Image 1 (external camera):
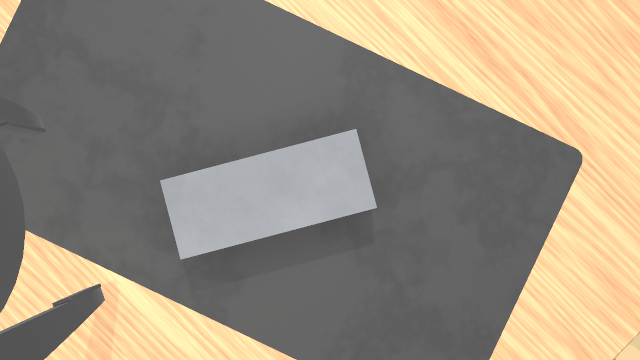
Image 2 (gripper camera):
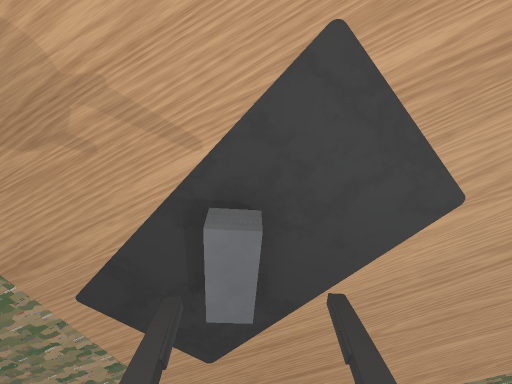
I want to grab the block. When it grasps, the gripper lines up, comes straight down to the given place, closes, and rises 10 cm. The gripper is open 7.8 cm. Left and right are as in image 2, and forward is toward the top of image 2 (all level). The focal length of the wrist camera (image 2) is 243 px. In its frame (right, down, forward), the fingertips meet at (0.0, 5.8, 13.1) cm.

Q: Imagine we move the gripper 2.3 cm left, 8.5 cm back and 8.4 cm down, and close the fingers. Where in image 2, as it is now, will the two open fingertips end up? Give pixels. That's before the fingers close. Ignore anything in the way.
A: (192, 285) and (269, 283)

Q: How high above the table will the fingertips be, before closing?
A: 4.1 cm

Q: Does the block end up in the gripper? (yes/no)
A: no
